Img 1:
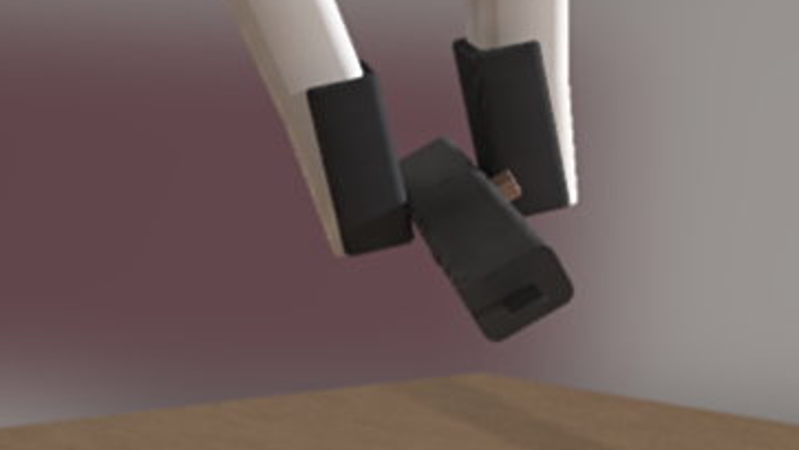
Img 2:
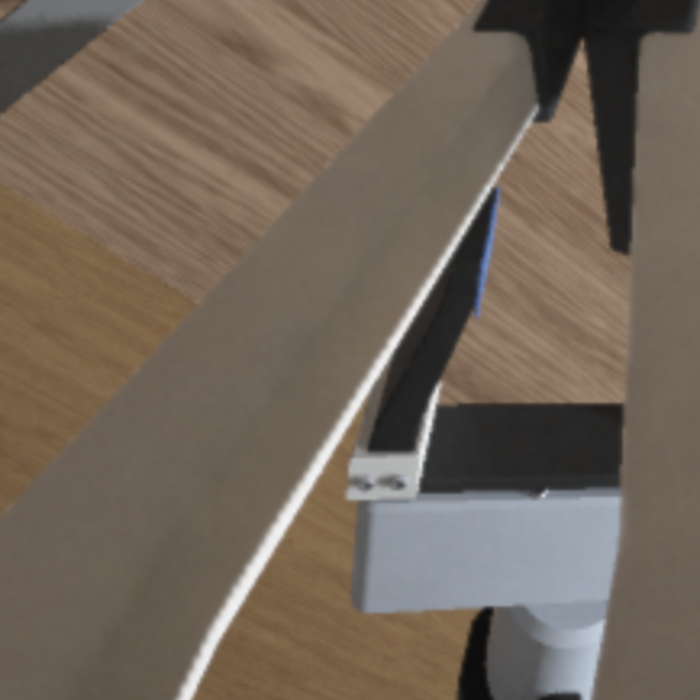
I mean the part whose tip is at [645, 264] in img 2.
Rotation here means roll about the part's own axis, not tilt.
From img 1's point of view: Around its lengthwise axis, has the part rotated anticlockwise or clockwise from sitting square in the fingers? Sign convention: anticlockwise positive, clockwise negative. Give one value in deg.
+17
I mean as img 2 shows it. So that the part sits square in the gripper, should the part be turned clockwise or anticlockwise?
anticlockwise
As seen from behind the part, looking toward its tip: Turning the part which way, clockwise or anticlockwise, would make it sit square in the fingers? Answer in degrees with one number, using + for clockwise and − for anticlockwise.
-17
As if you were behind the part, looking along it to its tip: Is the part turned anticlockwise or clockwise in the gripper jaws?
clockwise
